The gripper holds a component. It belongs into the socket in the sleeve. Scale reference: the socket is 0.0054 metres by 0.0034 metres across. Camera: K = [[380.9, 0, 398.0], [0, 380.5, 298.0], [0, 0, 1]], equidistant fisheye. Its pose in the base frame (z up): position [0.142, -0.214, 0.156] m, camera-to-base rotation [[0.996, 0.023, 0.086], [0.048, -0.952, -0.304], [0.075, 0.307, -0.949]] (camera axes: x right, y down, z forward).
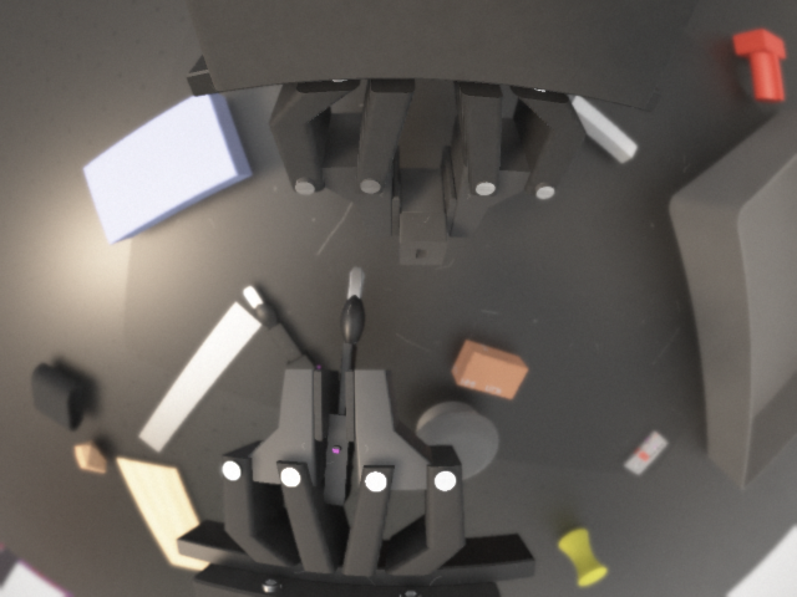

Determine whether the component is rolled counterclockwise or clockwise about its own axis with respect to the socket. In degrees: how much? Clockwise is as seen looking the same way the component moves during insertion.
Unclear from this view: somewhere between 14 degrees clockwise and 17 degrees counterclockwise. A closer look or another angle would help.
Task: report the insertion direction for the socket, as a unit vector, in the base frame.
[0.00, 0.79, -0.61]
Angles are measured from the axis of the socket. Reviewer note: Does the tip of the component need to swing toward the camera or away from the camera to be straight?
The tip needs to swing 7° away from the camera.
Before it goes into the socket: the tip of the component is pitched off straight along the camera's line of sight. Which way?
Toward the lens
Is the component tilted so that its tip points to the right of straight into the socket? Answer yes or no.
yes
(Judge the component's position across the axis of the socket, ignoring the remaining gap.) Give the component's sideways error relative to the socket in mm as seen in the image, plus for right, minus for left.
-17.2 mm
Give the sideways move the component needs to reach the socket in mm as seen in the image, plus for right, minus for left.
+17.2 mm
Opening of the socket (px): (422, 253)
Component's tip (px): (358, 268)
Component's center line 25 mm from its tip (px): (348, 362)
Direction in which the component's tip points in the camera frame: [0.08, -0.97, 0.22]
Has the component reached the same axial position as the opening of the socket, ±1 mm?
No
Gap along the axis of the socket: 3.9 mm
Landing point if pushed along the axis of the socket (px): (358, 255)
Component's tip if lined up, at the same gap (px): (423, 267)
